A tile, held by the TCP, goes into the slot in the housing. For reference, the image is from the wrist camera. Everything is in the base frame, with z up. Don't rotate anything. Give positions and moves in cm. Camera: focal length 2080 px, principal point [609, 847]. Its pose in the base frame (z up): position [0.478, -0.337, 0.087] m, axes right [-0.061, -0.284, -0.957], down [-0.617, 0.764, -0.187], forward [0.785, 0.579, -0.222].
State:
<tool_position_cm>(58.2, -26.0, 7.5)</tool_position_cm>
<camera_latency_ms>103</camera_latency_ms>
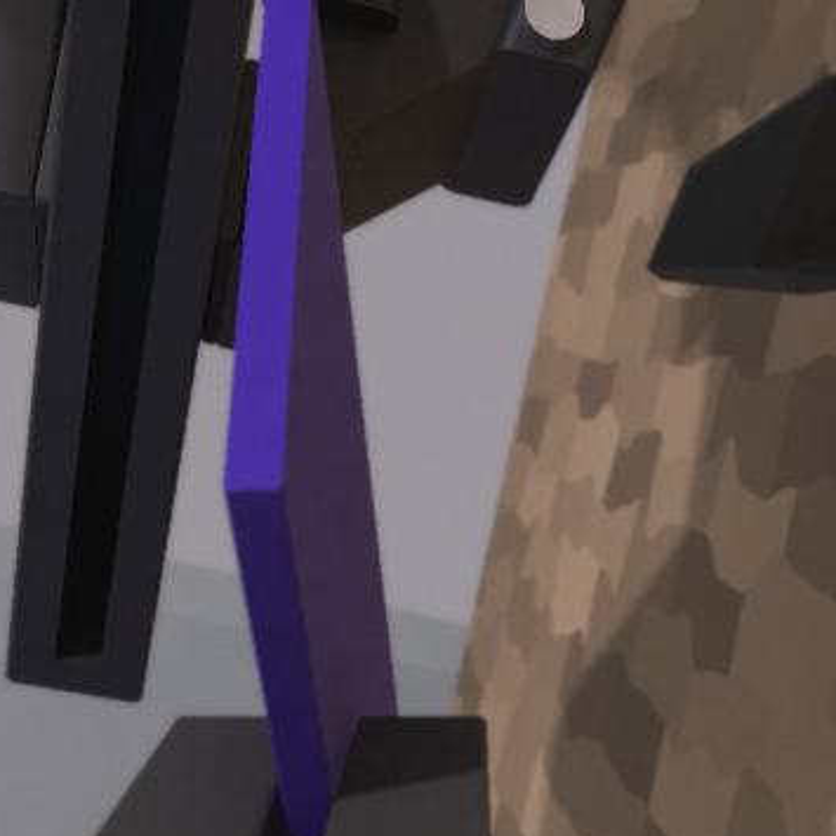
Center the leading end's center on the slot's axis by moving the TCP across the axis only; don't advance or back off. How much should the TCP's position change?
(0.0, 0.0, 1.6)
